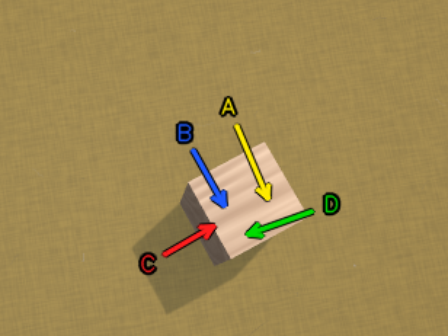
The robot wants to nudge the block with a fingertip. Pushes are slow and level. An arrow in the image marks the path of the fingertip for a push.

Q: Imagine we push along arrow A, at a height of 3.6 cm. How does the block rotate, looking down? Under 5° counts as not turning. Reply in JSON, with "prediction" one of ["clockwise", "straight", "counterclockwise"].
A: {"prediction": "clockwise"}
